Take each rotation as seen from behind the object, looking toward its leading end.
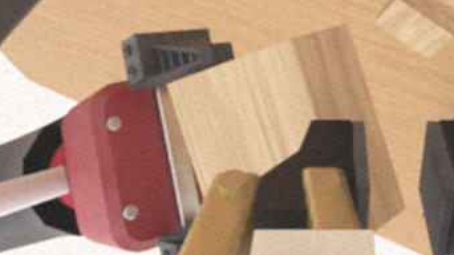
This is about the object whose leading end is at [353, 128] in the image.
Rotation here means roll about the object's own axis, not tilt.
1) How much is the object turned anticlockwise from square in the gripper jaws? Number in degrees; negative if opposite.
-8
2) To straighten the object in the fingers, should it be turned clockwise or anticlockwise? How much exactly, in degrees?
anticlockwise, 8°
